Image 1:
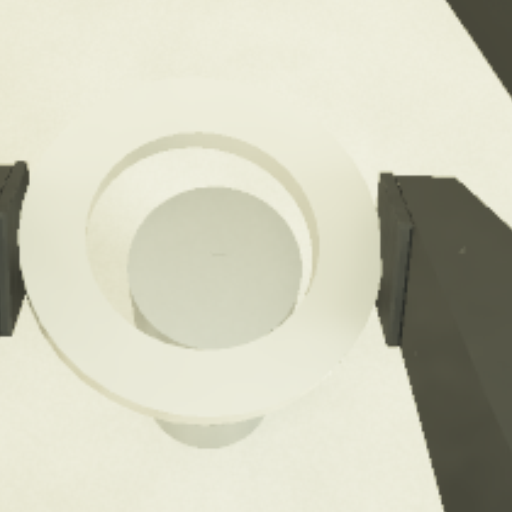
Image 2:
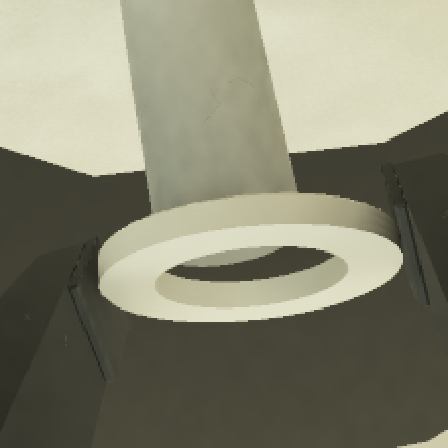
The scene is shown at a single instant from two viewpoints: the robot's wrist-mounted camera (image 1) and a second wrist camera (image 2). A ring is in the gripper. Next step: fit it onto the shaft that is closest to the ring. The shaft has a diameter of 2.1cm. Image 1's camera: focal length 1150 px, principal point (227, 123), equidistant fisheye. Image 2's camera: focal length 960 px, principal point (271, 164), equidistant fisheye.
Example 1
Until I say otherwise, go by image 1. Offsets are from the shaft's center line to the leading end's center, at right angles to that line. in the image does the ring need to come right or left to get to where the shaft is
right
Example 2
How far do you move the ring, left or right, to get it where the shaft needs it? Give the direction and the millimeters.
2 mm right
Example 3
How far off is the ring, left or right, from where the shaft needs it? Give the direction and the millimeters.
2 mm left
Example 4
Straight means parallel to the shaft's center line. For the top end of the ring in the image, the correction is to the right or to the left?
left
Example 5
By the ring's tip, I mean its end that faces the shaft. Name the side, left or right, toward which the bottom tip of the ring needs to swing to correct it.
right
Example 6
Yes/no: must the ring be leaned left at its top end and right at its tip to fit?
yes
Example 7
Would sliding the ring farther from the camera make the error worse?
Yes
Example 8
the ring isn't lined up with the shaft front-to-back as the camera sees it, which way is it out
back, away from the camera
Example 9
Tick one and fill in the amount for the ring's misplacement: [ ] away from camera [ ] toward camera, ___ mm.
Away from camera, 1 mm
